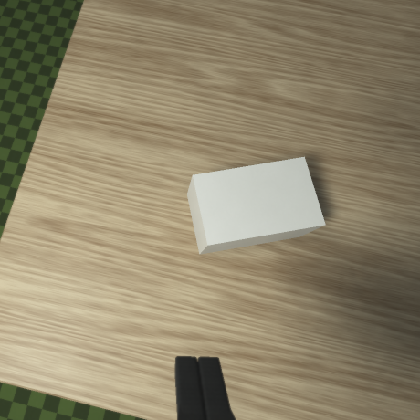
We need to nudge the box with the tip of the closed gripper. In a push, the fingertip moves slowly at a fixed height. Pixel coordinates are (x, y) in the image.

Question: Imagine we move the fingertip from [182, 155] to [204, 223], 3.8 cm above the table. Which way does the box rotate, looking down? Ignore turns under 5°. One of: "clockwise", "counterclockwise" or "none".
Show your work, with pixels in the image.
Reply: In the image, it goes mostly down.
The center of mass is at [249, 208]. Projected to the push's height, it's at [253, 203].
The push's line passes left of the center of mass.
Pushing down, left of the center of mass, turns it counterclockwise.
Answer: counterclockwise
